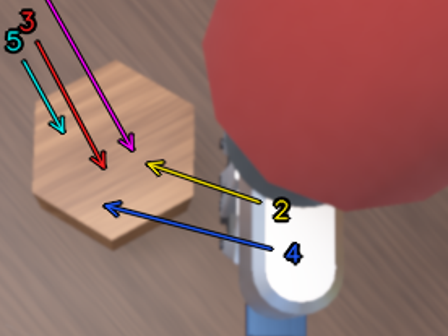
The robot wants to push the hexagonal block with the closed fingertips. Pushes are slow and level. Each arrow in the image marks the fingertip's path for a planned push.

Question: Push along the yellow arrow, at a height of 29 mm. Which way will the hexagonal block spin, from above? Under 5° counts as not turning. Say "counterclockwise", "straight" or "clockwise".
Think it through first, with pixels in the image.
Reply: The push goes from [259, 202] to [148, 164].
In the image, it goes mostly left.
The center of mass is at [114, 159]. Projected to the push's height, it's at [114, 152].
The push's line passes through the center of mass.
Pushing left, through the center of mass, slides it with almost no turn.
Answer: straight
